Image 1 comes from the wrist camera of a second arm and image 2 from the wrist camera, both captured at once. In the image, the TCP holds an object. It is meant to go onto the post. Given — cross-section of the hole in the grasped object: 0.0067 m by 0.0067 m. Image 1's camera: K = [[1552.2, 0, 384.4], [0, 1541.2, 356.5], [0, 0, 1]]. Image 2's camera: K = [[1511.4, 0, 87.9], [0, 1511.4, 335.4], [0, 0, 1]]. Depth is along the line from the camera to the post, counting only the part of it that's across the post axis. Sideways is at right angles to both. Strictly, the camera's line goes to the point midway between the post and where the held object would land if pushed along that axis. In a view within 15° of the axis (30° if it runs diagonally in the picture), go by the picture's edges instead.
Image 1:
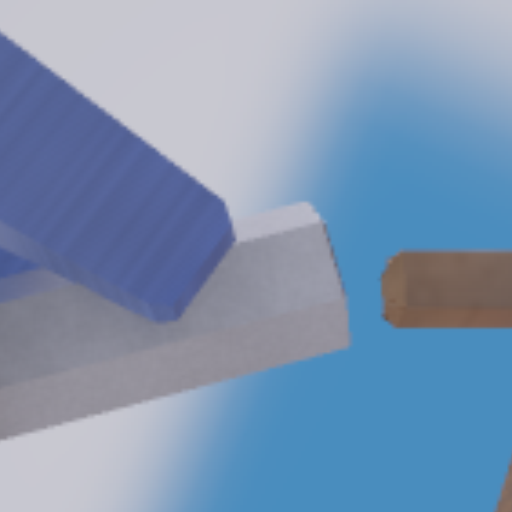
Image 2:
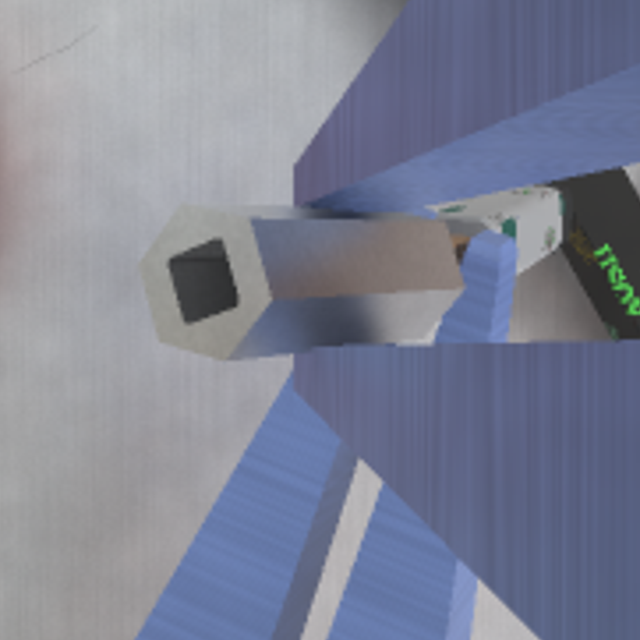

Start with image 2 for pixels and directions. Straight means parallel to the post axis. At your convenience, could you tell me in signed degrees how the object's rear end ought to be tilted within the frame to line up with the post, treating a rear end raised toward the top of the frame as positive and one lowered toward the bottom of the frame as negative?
-11°
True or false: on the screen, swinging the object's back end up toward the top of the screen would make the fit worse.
True
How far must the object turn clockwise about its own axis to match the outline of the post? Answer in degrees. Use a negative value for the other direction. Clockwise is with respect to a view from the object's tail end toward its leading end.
22
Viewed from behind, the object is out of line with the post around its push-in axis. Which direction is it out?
Counterclockwise
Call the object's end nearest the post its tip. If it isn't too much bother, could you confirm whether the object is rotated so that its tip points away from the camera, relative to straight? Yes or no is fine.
No
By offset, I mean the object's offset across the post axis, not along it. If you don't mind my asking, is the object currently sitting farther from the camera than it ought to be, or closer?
closer
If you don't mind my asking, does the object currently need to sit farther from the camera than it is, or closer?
farther
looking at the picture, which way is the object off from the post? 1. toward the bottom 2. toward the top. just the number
2
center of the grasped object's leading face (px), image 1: (330, 273)
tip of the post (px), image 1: (385, 289)
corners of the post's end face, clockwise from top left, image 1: (387, 255), (390, 305), (382, 321), (379, 273)
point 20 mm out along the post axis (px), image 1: (182, 288)
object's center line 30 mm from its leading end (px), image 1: (36, 349)
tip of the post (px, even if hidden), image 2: (392, 287)
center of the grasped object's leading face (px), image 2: (404, 273)
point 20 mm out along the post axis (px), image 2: (344, 311)
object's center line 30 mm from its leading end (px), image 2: (259, 279)
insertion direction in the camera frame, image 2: [0.43, -0.16, 0.89]
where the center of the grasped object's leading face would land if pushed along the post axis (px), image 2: (415, 268)
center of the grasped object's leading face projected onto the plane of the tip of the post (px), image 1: (379, 273)
